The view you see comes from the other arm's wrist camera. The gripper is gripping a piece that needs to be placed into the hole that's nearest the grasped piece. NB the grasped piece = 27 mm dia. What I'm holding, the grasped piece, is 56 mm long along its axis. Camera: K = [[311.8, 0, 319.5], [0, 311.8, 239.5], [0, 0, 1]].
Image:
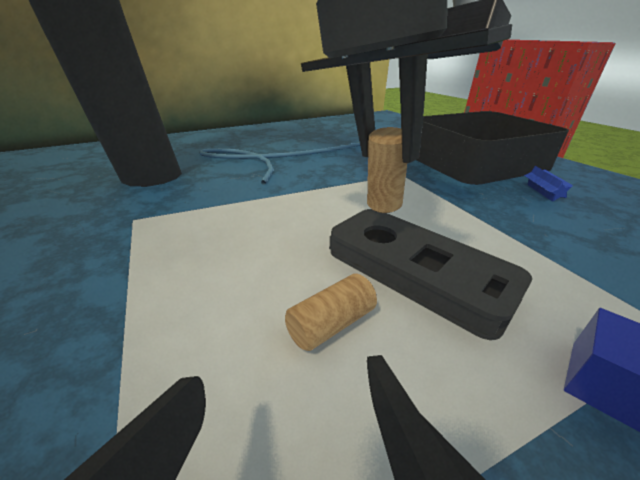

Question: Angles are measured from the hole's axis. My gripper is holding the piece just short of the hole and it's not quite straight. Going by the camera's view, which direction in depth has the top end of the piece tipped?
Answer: Toward the camera

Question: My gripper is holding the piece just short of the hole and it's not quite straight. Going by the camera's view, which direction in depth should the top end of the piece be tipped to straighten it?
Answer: Away from the camera

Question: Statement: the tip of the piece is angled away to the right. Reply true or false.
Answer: true

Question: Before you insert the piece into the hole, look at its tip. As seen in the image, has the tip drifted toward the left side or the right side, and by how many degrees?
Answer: The right side, 4 degrees
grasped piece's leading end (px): [384, 204]
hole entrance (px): [380, 234]
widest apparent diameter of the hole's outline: 34 px
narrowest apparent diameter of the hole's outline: 17 px
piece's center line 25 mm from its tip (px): [386, 175]
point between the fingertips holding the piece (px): [389, 158]
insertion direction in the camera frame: [-0.02, 0.84, 0.55]
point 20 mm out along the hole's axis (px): [383, 212]
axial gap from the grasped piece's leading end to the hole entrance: 26.9 mm
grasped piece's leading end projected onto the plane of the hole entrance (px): [380, 234]
